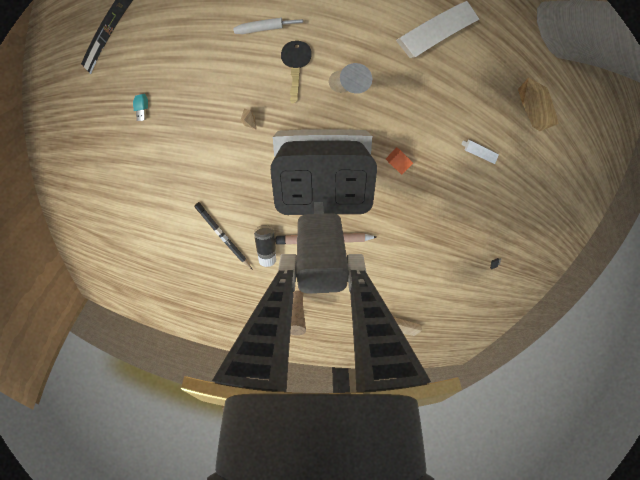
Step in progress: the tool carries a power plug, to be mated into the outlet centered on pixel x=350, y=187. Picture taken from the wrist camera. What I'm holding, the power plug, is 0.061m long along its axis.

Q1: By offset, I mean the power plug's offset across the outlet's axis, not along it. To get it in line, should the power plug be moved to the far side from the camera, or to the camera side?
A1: To the camera side, 10.6 mm.
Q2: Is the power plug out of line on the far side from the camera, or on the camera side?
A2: On the far side from the camera, 10.6 mm.
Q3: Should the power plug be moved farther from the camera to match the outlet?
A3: No
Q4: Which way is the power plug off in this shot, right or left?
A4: It's off to the left.
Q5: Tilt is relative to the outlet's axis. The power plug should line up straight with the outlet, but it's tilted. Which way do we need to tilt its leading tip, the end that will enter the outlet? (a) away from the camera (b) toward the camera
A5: a
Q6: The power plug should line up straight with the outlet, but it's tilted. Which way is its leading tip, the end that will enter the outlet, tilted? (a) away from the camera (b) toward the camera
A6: b
